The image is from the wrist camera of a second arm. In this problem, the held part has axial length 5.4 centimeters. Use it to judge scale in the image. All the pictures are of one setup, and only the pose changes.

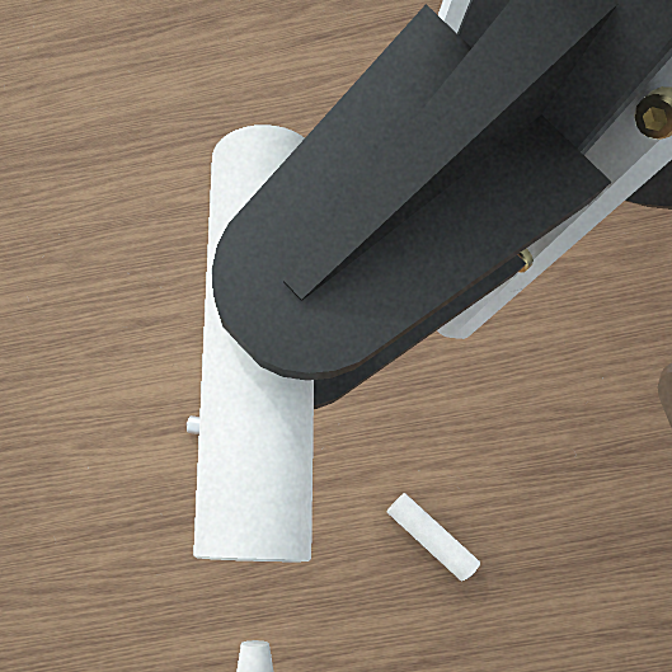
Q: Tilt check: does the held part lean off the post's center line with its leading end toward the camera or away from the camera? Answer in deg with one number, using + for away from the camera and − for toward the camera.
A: -3

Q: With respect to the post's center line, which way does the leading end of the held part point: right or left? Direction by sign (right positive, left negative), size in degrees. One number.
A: -2

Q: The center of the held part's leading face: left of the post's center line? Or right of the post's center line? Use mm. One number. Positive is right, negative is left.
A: -0.3

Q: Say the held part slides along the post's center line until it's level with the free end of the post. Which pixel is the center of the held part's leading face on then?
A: [252, 643]

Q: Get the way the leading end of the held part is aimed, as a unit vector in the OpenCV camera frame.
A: [-0.03, 0.99, -0.15]

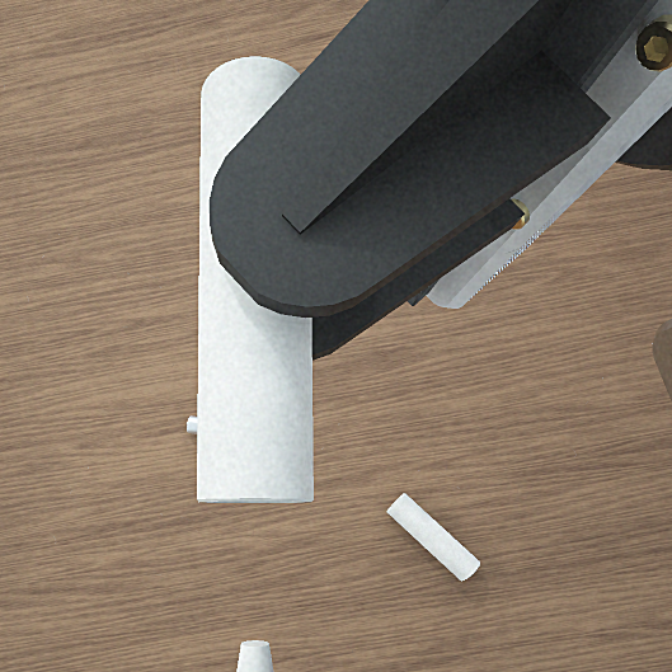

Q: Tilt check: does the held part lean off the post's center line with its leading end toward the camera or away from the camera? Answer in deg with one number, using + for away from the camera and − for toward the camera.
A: 0

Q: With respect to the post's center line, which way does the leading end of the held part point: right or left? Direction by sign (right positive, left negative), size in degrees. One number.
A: 0

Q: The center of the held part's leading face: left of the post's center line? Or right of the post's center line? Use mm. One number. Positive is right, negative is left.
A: 0.0

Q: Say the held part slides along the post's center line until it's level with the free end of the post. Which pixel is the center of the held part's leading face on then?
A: [255, 643]

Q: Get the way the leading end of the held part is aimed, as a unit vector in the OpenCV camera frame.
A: [0.00, 0.99, -0.10]

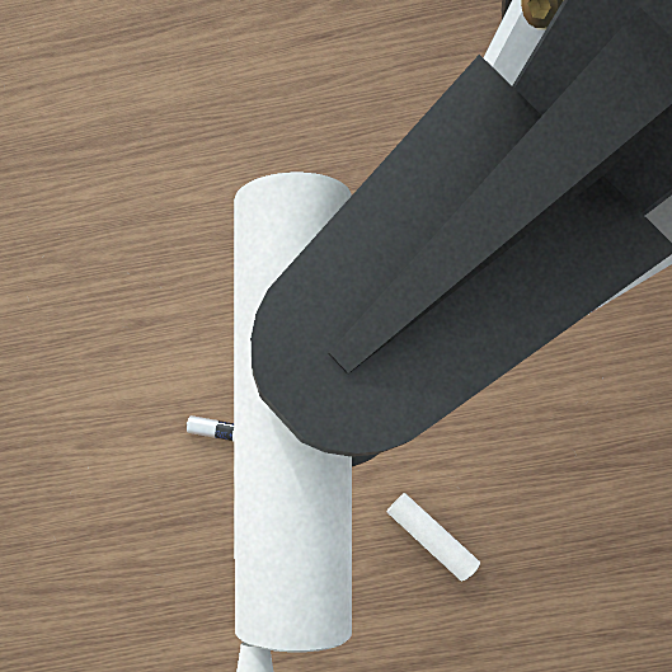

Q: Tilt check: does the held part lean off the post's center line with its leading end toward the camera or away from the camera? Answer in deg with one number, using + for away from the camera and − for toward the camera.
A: 6

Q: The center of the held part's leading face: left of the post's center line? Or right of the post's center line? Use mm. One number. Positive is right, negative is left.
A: 4.7

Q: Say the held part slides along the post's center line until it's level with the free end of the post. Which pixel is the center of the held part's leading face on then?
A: [292, 639]

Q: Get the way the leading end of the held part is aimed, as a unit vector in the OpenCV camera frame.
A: [0.00, 1.00, 0.00]

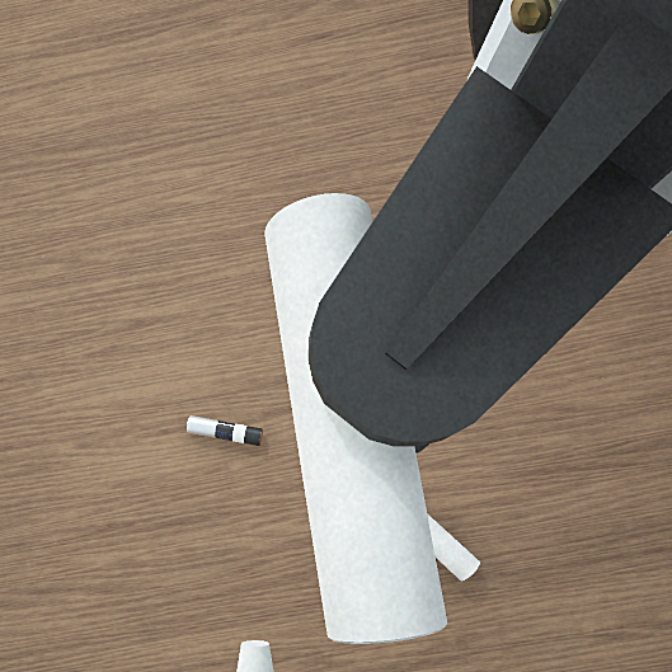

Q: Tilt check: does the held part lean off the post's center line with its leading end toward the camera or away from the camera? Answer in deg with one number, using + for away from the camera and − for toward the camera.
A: -1

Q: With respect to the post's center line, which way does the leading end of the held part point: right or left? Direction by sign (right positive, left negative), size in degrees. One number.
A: 8

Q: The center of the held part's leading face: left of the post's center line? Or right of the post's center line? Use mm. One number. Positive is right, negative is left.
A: 16.1

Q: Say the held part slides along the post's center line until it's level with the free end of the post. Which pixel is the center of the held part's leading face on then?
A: [386, 642]

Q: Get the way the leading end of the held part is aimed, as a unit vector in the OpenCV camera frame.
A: [0.14, 0.98, -0.14]

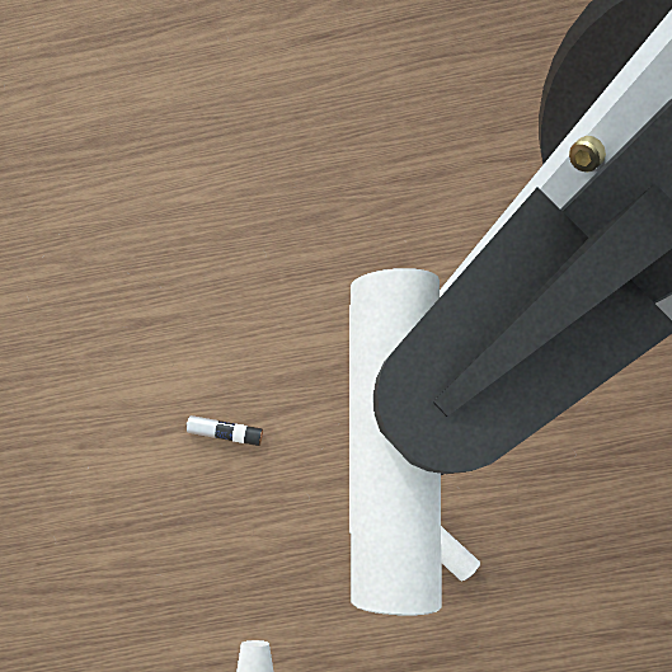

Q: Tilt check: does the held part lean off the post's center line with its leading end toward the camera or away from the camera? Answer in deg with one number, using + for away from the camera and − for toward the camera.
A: 4

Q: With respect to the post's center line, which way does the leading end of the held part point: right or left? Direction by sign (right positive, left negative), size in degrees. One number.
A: -1

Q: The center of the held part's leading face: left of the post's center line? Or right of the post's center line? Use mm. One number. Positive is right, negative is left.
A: 19.7

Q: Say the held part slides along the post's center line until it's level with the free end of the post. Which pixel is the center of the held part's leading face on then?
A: [395, 608]

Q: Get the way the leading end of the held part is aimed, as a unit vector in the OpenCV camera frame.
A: [-0.01, 1.00, -0.04]

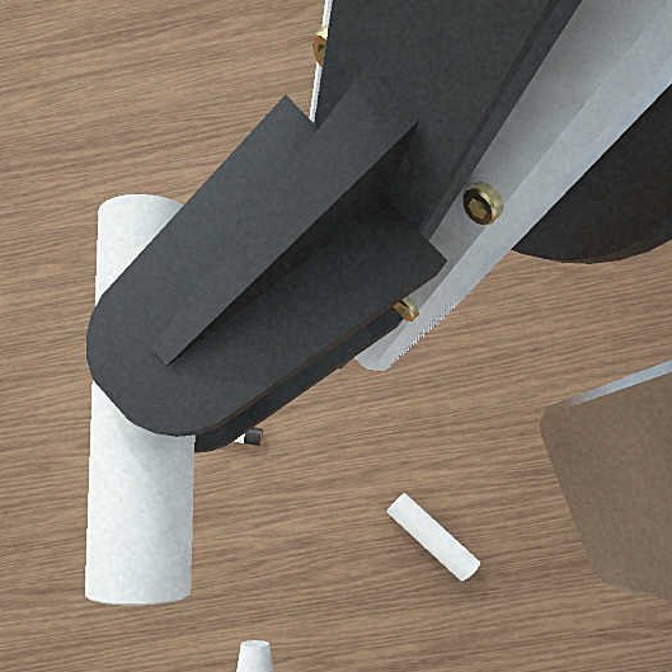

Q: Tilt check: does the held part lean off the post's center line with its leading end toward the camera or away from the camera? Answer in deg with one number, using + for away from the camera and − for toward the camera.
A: 3

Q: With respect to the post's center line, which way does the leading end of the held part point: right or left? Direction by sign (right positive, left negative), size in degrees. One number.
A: -1

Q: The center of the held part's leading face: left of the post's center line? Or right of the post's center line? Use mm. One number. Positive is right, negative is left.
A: -15.2

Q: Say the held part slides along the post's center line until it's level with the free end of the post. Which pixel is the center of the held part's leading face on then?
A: [138, 626]

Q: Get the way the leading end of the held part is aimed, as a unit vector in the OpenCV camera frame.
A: [-0.02, 1.00, -0.05]

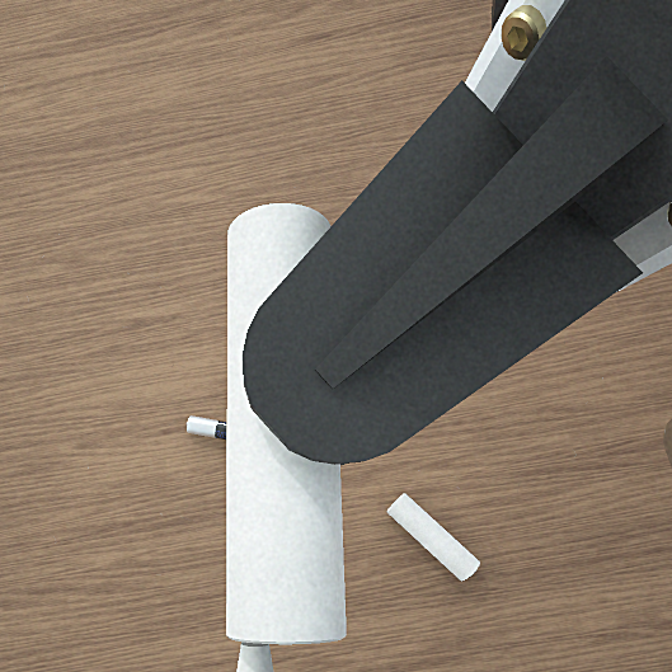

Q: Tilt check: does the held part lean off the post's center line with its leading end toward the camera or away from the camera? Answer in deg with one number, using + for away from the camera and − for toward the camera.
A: -5

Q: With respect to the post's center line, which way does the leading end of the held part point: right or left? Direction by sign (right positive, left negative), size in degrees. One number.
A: 1

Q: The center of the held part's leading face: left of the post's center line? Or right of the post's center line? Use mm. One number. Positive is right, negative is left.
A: 3.8

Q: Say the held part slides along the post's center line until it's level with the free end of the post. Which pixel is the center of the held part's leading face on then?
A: [286, 643]

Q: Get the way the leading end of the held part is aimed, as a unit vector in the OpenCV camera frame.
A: [0.01, 0.98, -0.20]

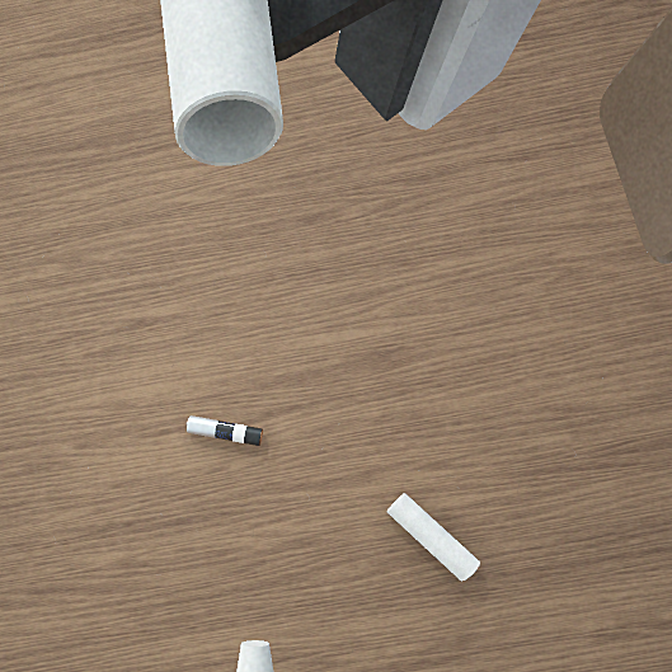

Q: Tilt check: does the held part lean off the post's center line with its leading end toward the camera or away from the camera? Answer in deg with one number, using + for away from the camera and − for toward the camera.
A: 0

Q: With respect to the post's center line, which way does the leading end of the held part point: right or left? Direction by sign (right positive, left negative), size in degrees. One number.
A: 7

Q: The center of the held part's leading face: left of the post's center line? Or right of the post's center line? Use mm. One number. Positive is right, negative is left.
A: -3.4

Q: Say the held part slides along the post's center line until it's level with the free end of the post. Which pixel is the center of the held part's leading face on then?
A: [227, 643]

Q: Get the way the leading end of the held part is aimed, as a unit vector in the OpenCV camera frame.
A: [0.12, 0.99, -0.10]
